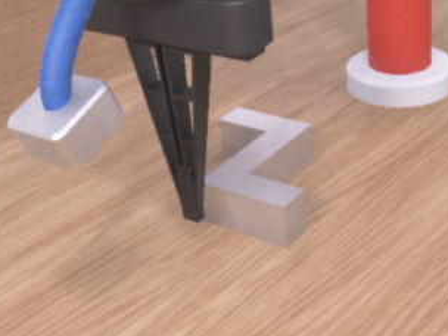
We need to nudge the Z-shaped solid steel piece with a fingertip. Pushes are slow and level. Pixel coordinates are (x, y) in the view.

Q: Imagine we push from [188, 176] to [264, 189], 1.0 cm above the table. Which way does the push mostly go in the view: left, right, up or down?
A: right

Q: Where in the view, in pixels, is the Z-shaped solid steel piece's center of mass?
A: [259, 170]

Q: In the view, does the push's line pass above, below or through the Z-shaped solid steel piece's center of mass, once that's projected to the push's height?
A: Below it

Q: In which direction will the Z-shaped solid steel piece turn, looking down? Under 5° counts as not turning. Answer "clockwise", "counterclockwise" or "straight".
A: counterclockwise
